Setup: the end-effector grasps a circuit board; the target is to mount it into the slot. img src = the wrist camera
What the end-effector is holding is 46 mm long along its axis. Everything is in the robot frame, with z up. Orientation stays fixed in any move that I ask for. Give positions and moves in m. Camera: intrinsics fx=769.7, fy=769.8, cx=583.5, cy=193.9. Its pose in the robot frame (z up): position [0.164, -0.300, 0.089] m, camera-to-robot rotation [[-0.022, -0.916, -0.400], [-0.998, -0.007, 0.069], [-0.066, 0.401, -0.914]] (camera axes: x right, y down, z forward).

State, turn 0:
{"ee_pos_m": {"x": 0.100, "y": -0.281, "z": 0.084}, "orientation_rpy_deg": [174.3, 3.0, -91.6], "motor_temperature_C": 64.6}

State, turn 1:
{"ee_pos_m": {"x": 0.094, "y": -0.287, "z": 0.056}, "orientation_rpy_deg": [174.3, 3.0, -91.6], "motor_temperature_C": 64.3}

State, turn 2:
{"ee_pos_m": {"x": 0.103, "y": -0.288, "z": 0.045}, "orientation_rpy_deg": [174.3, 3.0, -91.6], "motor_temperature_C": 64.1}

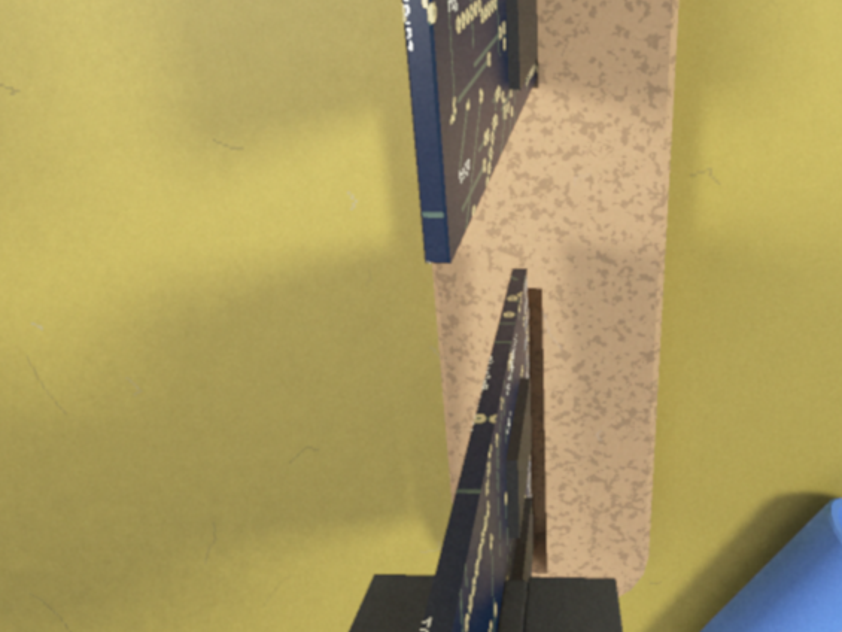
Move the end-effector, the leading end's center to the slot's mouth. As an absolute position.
{"x": 0.095, "y": -0.288, "z": 0.034}

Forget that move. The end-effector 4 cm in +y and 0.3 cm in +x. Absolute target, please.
{"x": 0.106, "y": -0.248, "z": 0.045}
